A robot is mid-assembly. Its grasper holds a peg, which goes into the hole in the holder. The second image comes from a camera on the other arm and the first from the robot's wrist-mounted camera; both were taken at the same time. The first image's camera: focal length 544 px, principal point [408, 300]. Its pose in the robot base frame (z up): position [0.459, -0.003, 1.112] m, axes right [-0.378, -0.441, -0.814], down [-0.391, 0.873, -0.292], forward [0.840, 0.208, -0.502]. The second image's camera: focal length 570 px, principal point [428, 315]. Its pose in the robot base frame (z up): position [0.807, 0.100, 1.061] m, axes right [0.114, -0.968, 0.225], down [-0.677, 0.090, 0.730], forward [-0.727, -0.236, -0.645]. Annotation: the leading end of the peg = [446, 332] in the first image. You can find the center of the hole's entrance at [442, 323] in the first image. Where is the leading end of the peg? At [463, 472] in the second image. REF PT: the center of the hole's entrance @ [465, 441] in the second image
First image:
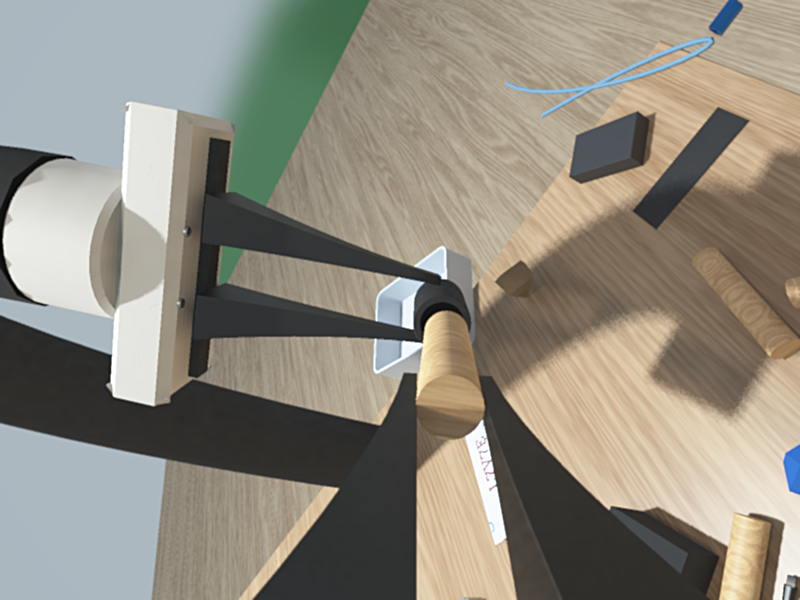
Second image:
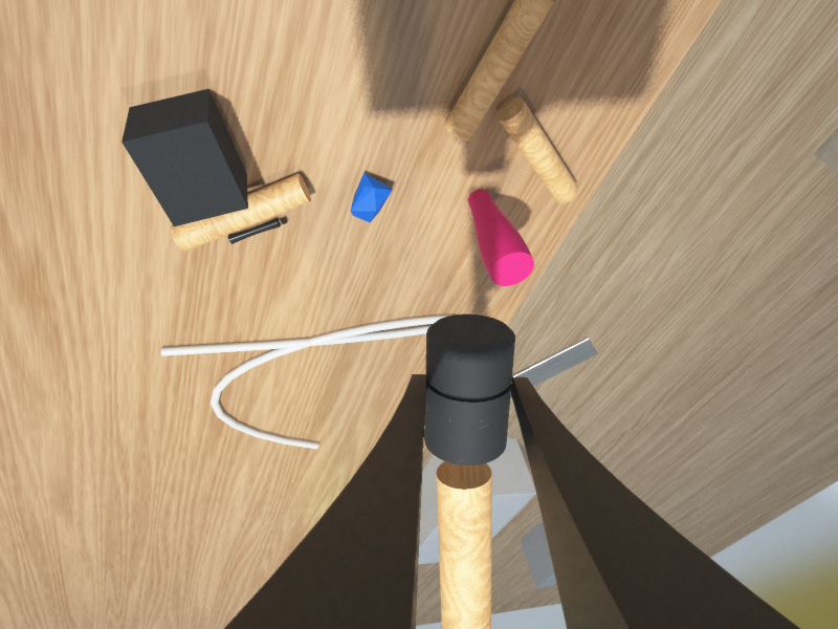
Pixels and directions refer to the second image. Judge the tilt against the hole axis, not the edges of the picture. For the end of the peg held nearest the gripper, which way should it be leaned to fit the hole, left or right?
left

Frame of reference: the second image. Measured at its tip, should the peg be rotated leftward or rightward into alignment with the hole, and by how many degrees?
Rightward, 3°

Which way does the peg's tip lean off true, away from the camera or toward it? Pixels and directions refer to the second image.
Away

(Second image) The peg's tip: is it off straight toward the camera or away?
Away, by 3°.

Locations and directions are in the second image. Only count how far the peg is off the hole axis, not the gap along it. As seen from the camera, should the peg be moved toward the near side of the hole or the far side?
near

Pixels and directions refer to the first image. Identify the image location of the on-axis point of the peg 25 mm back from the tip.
[447, 348]

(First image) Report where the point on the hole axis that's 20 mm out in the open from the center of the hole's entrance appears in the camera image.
[444, 337]

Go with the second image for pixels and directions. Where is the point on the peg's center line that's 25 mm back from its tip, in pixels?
[465, 535]

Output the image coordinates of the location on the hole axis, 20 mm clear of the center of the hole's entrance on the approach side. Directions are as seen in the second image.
[462, 492]

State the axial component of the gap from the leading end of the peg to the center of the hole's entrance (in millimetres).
13

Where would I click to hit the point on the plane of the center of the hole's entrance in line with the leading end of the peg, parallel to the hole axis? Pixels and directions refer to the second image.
[465, 438]

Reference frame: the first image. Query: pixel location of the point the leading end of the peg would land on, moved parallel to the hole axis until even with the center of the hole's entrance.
[445, 323]

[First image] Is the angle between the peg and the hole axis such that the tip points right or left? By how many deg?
2 deg right

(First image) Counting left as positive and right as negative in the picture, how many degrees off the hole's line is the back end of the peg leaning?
2°
